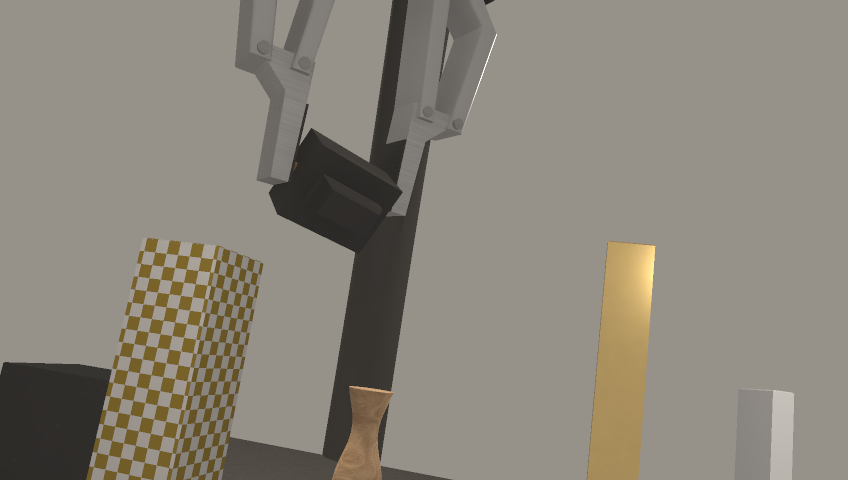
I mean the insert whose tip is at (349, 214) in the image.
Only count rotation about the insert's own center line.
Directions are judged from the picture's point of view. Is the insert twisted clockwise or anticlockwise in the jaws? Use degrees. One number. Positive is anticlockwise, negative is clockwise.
-12

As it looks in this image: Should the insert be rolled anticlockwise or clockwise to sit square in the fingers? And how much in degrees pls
anticlockwise, 12°
